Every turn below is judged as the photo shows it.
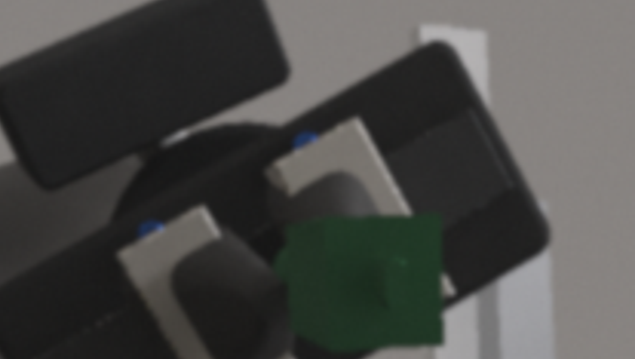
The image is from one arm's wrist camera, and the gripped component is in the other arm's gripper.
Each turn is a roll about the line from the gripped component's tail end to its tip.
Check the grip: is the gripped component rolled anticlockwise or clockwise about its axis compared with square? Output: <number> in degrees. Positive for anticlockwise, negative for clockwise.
-28
